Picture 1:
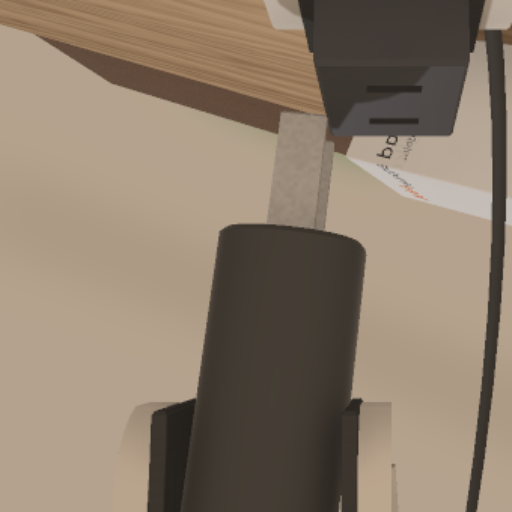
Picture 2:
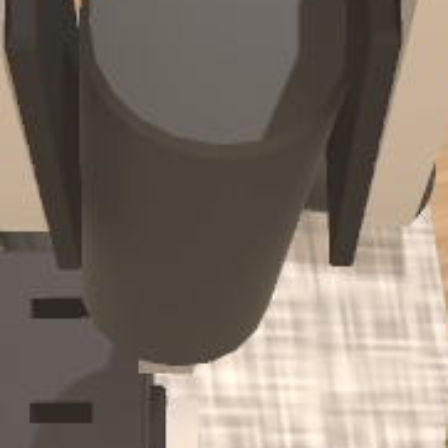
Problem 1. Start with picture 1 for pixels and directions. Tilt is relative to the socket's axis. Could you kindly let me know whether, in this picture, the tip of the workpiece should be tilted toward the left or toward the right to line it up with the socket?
The tip should be tilted toward the left.

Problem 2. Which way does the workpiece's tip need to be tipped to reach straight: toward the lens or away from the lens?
Away from the lens, by 2°.

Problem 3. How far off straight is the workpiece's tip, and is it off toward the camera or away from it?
2°, toward the camera

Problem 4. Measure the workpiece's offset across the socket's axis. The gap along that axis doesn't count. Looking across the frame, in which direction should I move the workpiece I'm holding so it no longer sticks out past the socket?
To the right.

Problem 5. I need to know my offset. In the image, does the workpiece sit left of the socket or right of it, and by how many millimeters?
Left of it, 11.9 mm

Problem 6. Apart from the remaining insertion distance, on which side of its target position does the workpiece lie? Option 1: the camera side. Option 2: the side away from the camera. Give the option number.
2

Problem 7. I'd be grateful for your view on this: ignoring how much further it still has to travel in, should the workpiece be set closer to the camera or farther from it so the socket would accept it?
closer
